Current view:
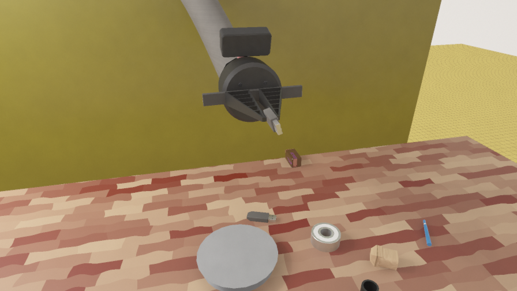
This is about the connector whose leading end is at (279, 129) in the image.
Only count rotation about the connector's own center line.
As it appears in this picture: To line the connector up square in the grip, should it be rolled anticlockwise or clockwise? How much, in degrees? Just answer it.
clockwise, 16.0°

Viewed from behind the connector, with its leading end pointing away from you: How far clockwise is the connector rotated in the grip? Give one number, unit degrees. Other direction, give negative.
+16.0
